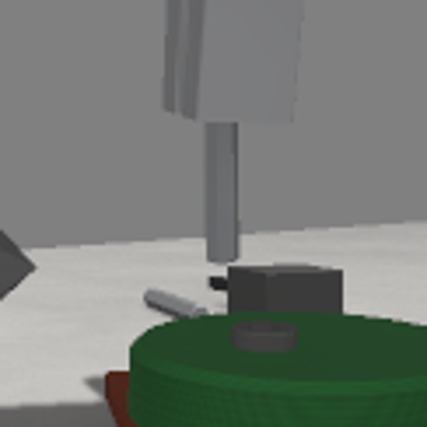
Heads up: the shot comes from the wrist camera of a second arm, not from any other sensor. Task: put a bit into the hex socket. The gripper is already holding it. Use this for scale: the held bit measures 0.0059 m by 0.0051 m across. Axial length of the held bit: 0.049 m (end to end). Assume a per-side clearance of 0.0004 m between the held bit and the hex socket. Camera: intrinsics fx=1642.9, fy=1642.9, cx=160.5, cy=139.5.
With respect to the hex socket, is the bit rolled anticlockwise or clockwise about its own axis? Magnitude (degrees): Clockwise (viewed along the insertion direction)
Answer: Can't tell exactly from this view: probably between 11.0 deg clockwise and 37.0 deg anticlockwise. A closer look or another angle would help.

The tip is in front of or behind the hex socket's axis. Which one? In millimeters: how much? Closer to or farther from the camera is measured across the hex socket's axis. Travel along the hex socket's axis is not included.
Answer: Can't tell exactly from this view: probably between 9.0 mm in front and 5.0 mm behind. I'd look again from closer, or from another side.

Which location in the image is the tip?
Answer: (222, 261)

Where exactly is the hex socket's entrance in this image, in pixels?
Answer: (265, 326)

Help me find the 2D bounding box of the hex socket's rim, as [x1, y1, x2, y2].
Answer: [246, 323, 283, 330]

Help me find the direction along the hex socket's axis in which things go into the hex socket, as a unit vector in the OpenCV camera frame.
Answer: [-0.02, 1.00, 0.09]

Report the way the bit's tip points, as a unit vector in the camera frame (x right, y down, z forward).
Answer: [0.02, 0.99, 0.10]

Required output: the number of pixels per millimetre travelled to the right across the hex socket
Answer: 5.8

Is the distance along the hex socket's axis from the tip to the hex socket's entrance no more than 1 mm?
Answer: No

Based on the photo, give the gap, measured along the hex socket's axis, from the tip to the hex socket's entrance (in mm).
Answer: 11.4 mm

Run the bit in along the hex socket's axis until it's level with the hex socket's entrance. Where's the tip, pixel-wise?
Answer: (221, 326)

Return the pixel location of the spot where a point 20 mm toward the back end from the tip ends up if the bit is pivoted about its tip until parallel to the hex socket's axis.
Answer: (225, 145)
